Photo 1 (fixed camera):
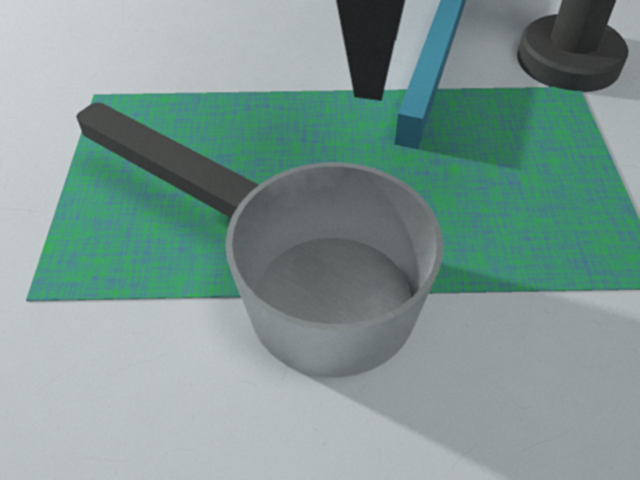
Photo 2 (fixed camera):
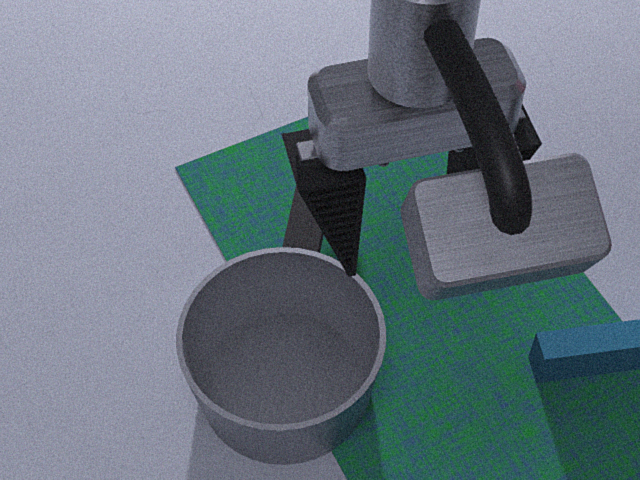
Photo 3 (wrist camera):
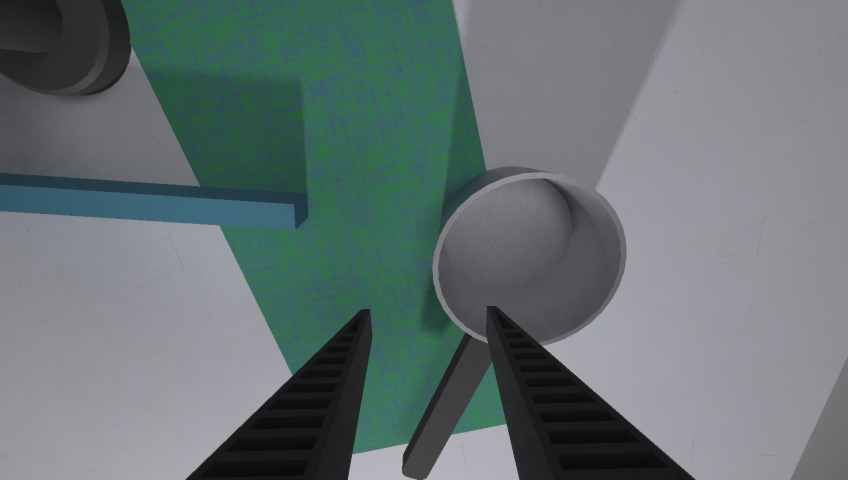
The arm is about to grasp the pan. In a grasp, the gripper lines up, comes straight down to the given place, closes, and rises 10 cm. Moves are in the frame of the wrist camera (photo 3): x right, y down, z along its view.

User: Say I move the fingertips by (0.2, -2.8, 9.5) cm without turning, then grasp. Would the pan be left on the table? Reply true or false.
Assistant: false

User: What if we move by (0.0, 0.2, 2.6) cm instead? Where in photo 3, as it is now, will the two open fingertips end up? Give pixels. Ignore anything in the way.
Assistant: (378, 315) and (477, 312)

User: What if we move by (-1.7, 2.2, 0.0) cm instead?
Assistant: (332, 374) and (447, 371)

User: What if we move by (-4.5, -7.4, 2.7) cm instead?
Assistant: (290, 165) and (389, 162)
